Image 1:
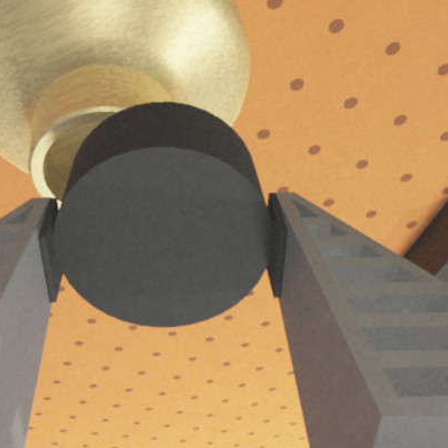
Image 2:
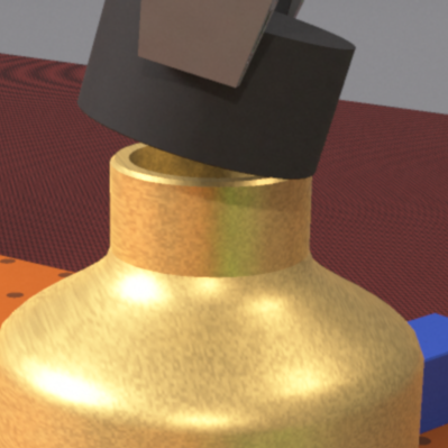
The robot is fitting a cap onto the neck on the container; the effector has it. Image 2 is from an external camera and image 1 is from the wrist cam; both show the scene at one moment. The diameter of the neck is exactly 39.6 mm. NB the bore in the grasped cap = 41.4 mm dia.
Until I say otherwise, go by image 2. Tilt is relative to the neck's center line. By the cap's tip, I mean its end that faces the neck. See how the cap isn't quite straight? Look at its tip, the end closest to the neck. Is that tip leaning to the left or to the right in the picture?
Left
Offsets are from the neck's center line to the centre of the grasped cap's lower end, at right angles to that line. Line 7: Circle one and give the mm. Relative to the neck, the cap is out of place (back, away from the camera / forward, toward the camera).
Forward, toward the camera, 13.3 mm
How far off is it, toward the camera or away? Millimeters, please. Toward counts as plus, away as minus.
+13.3 mm
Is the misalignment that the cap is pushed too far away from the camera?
No
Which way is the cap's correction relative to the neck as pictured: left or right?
Right
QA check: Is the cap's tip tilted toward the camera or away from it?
The tip is tilted 2° toward the camera.
